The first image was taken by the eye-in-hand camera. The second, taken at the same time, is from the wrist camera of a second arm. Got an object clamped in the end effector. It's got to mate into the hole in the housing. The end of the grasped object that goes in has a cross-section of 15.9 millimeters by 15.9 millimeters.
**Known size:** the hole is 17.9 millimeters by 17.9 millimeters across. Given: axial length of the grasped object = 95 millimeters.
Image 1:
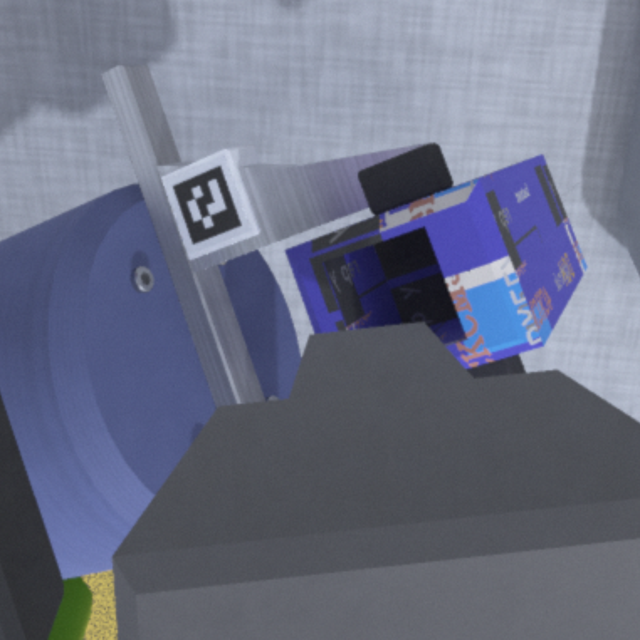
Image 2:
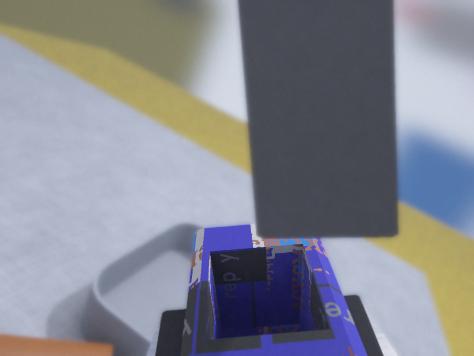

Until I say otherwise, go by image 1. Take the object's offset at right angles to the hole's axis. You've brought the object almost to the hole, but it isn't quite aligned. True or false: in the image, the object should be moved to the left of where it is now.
True

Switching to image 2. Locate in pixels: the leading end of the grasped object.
(322, 220)

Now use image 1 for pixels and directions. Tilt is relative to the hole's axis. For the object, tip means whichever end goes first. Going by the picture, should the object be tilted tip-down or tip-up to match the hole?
tip-up

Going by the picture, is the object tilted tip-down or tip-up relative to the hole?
tip-down

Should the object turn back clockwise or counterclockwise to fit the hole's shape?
counterclockwise

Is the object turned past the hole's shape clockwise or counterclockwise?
clockwise

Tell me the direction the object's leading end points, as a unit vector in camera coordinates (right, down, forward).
[0.00, 0.11, 0.99]

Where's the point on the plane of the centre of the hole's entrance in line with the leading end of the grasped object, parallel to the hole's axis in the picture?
(402, 358)

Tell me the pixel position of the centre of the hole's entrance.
(392, 299)

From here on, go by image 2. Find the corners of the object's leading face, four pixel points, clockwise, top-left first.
(276, 209), (369, 206), (392, 237), (262, 238)

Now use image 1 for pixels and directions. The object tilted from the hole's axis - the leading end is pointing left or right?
left

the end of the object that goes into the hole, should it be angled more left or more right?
right

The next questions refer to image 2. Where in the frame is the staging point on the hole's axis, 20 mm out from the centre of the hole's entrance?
(256, 181)

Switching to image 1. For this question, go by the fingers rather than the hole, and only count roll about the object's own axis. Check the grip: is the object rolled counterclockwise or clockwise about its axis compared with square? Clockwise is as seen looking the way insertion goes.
counterclockwise

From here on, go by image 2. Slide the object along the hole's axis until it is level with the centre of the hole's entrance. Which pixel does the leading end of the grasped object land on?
(317, 289)

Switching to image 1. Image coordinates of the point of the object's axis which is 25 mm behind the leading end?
(380, 424)

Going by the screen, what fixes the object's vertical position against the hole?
Bring it higher

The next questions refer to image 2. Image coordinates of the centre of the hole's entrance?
(261, 284)

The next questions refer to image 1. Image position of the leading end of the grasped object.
(372, 386)

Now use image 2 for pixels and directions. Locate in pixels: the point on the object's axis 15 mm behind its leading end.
(316, 111)

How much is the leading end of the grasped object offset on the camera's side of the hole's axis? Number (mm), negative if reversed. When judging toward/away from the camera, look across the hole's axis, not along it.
+0.2
